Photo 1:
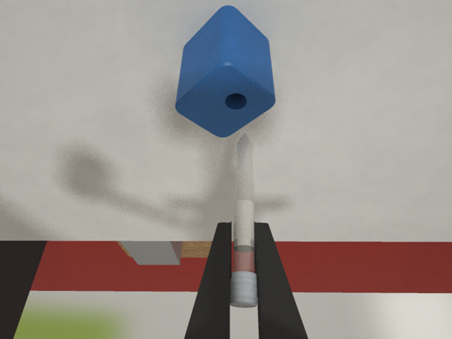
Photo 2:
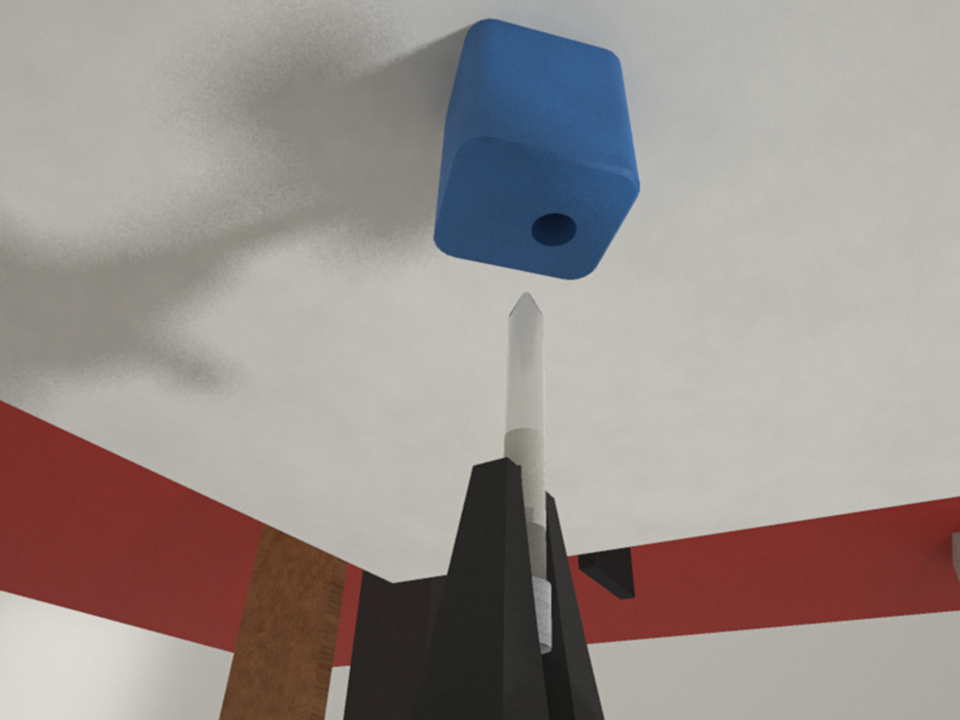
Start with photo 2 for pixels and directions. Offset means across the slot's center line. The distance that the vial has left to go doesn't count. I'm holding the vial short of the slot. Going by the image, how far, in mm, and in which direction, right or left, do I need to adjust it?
6.8 mm, right
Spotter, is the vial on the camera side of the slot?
No
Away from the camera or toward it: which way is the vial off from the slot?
away
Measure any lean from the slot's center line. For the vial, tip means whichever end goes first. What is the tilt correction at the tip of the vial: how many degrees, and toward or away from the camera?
2° toward the camera
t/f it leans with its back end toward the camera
true
